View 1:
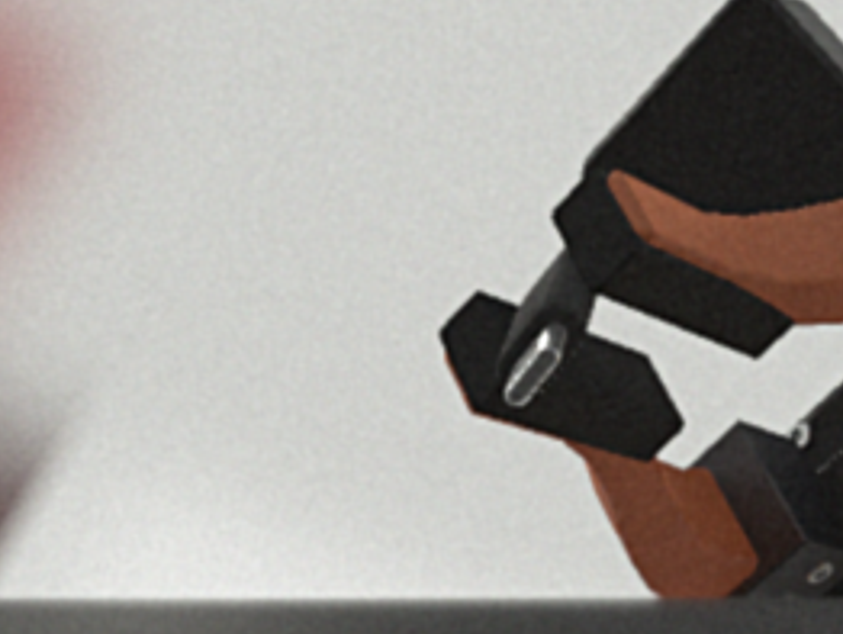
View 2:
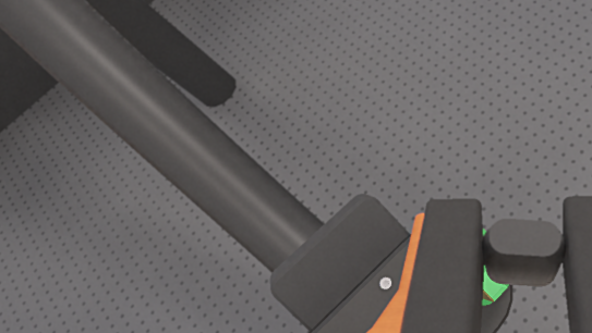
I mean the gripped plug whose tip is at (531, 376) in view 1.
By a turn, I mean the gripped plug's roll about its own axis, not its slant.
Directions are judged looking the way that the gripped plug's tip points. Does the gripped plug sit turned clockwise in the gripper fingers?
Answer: Yes
